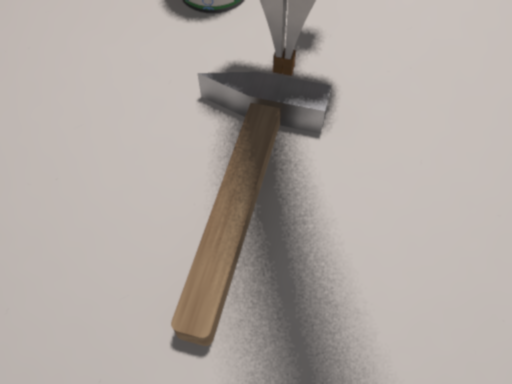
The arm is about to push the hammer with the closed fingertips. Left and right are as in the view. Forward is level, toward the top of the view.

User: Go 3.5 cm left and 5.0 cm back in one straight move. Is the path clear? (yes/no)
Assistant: no
